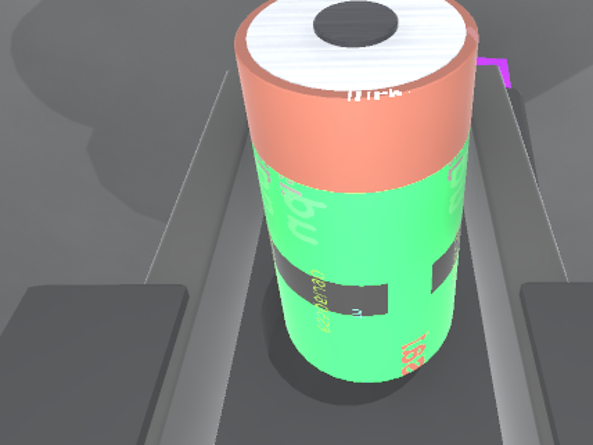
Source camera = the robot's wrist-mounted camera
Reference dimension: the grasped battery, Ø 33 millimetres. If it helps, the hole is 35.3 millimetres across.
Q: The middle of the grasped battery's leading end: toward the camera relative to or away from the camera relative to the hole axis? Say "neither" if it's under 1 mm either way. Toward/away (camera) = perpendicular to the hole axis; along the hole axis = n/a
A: neither
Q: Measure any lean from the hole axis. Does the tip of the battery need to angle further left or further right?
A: Further left
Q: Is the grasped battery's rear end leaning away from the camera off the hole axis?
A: Yes
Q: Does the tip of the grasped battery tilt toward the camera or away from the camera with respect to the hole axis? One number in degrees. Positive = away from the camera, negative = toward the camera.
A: -9
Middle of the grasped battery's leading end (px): (368, 300)
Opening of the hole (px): (348, 310)
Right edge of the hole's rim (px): (435, 313)
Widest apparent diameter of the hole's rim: 175 px
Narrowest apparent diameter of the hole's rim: 170 px
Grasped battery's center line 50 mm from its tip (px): (358, 93)
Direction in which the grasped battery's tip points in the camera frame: [0.03, 0.82, 0.57]
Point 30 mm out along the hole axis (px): (348, 228)
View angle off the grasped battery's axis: 35°
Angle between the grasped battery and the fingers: 90°
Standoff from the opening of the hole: 4.7 mm
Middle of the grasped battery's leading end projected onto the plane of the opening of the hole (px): (367, 311)
